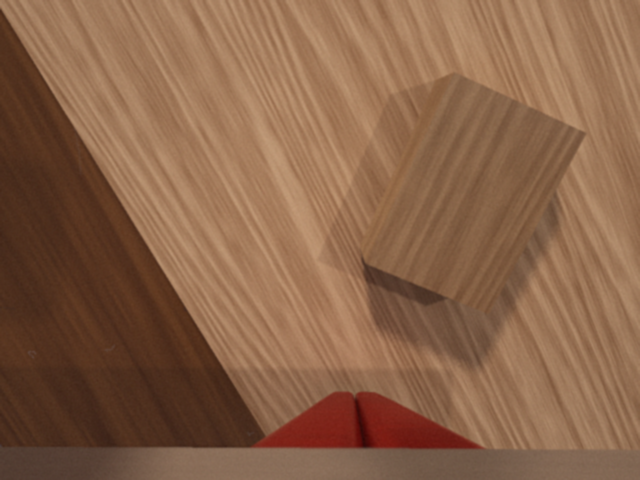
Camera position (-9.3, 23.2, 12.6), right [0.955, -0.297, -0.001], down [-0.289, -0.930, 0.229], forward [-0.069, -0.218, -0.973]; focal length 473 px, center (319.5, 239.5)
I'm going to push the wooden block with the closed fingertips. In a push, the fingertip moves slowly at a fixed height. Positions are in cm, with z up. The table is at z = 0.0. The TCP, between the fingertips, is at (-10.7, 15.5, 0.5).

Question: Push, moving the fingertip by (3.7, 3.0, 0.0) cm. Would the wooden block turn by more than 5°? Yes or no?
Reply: Yes
